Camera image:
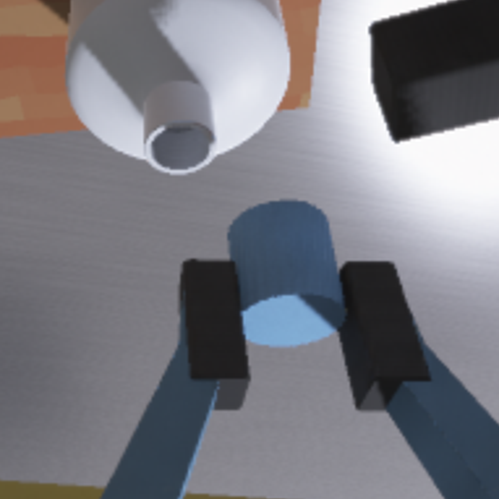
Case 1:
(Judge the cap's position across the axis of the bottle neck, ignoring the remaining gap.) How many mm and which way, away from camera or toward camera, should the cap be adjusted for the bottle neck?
9.2 mm toward the camera.

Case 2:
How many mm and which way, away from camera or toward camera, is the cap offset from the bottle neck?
9.2 mm away from the camera.

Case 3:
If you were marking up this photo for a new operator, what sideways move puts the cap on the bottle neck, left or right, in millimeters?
Left, 20.1 mm
